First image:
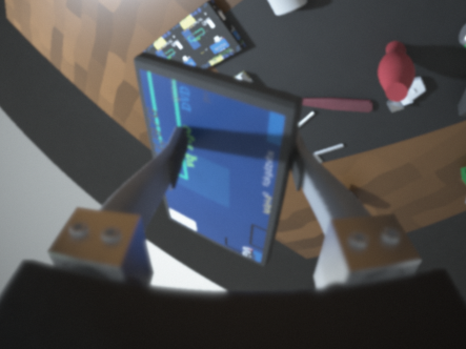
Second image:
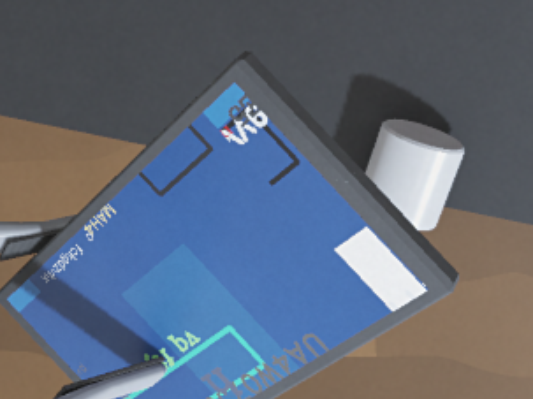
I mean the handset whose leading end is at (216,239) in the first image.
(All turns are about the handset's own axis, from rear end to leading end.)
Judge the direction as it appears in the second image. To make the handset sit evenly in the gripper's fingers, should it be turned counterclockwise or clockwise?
clockwise
